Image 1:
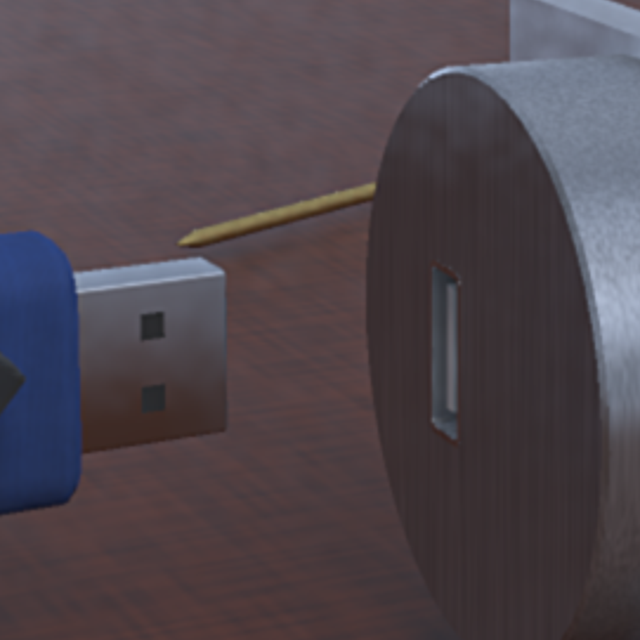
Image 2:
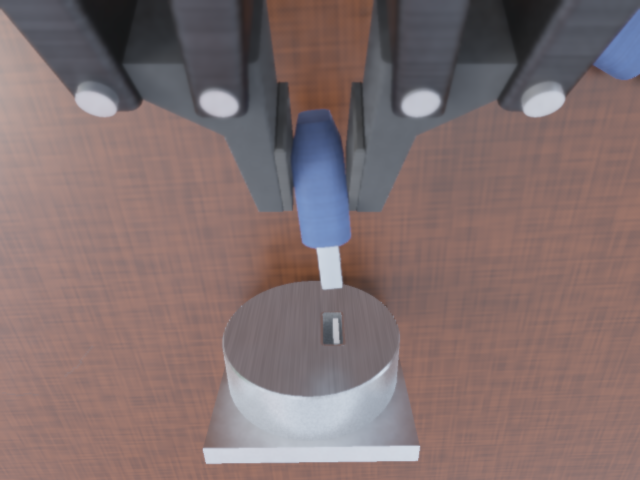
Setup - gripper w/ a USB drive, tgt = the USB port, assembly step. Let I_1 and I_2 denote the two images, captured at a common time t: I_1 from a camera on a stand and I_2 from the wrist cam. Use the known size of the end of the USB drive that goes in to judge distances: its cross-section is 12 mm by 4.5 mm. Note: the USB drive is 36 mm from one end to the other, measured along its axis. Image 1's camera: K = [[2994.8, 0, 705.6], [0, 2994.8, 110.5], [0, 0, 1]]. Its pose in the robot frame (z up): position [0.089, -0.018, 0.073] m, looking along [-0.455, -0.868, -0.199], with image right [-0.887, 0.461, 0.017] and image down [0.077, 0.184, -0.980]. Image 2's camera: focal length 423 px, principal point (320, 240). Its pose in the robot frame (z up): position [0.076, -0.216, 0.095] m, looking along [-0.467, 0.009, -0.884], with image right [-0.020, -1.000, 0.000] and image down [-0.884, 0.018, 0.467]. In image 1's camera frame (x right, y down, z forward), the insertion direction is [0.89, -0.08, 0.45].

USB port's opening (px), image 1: (445, 353)
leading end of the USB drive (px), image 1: (215, 344)
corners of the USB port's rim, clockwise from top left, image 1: (432, 265), (458, 280), (457, 441), (432, 423)
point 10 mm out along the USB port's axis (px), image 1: (318, 368)
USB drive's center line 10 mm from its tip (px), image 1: (83, 362)
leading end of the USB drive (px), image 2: (331, 274)
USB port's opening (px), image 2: (332, 327)
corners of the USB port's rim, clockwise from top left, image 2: (322, 312), (341, 312), (343, 344), (323, 344)
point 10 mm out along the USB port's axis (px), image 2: (332, 295)
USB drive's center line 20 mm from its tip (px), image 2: (322, 193)
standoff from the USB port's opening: 17.9 mm
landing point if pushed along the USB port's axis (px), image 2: (332, 335)
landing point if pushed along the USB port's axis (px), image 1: (445, 317)

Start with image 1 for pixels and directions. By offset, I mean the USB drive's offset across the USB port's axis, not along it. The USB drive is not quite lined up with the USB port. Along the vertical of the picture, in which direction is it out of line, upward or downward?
Upward

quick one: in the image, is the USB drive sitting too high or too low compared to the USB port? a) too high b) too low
a

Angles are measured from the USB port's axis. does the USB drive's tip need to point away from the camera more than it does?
no

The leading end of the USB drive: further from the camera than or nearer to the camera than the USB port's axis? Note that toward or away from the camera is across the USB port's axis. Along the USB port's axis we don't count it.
nearer
